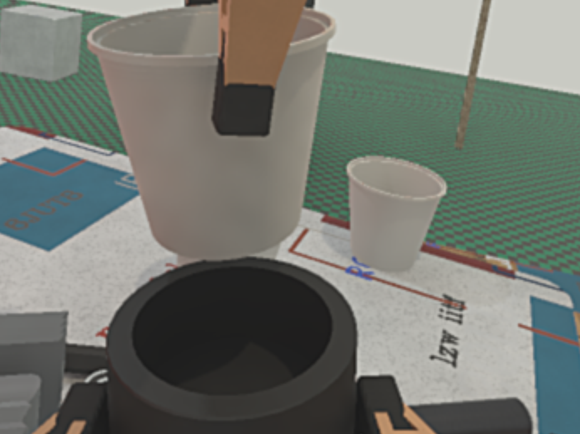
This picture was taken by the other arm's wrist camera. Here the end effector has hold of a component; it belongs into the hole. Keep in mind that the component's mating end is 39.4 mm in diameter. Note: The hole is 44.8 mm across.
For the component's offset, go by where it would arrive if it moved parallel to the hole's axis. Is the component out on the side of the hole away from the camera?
Yes
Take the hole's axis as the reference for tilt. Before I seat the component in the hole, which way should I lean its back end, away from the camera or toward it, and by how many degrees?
Away from the camera, by 3 degrees.
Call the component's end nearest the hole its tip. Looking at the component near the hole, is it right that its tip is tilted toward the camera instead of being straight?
No
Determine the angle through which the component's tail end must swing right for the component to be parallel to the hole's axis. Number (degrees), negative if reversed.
+3
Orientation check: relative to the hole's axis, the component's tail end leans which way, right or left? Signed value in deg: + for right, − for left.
-3
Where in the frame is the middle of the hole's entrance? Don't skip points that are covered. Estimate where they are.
(233, 320)
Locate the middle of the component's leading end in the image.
(226, 216)
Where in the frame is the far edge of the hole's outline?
(232, 266)
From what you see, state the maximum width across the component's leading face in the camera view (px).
150
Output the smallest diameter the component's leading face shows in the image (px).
77
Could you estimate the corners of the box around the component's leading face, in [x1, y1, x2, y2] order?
[150, 182, 300, 260]
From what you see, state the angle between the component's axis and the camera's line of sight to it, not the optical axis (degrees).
61
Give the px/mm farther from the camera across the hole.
2.8
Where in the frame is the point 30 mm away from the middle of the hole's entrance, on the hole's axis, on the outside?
(232, 195)
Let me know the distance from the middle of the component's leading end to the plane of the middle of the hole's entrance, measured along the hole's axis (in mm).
12.1
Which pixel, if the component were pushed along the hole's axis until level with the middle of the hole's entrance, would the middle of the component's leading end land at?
(226, 258)
